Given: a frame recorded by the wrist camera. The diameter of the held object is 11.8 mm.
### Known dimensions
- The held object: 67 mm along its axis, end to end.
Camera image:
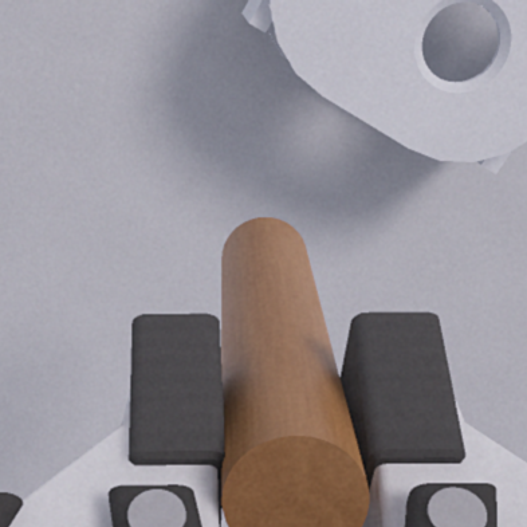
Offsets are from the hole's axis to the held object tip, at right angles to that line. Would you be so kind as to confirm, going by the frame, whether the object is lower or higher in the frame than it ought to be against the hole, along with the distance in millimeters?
Lower, 25.4 mm
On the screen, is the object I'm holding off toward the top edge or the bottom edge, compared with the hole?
bottom
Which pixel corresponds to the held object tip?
(264, 258)
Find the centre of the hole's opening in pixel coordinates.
(462, 43)
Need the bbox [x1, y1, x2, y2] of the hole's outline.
[423, 2, 502, 83]
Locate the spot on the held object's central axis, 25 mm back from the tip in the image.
(272, 321)
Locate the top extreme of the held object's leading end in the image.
(265, 217)
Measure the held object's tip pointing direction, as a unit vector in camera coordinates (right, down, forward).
[0.04, -0.39, 0.92]
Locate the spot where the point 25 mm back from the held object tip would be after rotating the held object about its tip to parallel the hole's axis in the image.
(280, 320)
